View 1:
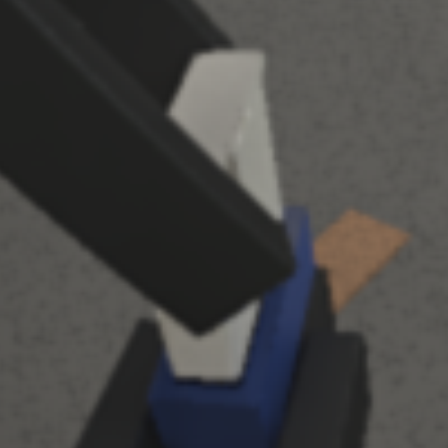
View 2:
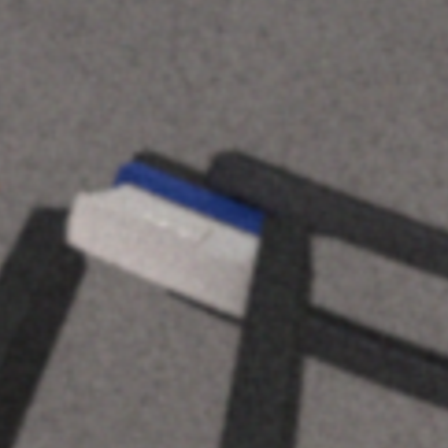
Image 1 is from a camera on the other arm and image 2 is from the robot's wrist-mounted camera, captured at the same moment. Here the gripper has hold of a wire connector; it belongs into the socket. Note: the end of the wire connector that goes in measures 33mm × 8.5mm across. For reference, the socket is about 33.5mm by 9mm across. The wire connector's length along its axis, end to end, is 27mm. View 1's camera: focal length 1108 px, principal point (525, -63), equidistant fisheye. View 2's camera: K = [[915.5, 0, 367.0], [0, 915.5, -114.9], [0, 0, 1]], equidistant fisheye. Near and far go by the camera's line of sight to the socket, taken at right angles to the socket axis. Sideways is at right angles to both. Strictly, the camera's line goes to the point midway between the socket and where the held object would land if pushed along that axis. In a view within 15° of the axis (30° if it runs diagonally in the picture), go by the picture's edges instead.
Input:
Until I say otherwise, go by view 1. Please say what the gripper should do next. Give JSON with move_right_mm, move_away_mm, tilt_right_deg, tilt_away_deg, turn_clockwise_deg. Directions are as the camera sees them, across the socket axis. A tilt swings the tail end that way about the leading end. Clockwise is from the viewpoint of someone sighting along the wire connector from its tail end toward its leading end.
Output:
{"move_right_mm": -0.1, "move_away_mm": 0.0, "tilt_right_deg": 0, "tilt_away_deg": 0, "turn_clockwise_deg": 0}
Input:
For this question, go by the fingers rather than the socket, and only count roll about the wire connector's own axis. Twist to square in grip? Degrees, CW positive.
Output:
-21°
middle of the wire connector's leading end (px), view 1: (232, 288)
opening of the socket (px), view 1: (232, 294)
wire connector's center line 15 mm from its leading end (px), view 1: (213, 202)
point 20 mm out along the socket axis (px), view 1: (208, 179)
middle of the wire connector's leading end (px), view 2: (194, 235)
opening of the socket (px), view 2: (196, 234)
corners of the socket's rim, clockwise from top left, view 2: (127, 182), (282, 245), (267, 286), (112, 222)
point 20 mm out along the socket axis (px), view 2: (172, 250)
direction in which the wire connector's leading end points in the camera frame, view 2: [0.03, 0.23, 0.97]
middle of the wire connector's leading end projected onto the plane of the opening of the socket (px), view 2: (196, 234)
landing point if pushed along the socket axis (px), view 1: (233, 295)
